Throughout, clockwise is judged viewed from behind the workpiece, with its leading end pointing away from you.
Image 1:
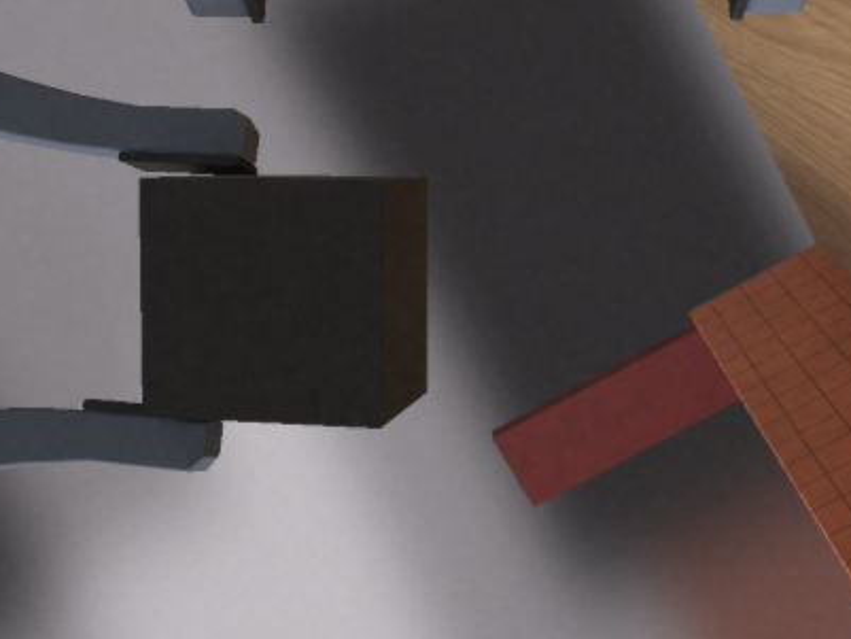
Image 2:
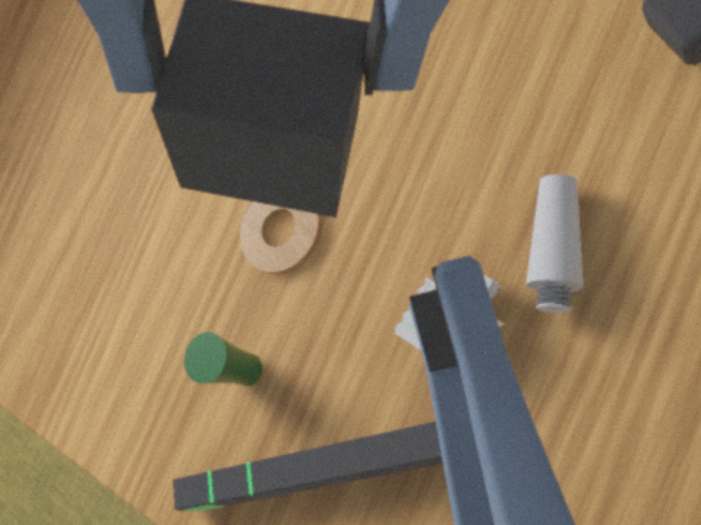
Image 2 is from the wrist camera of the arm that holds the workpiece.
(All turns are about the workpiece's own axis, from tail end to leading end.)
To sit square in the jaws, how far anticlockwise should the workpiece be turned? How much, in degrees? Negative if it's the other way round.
13

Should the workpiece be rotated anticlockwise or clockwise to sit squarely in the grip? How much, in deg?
Anticlockwise, 13°
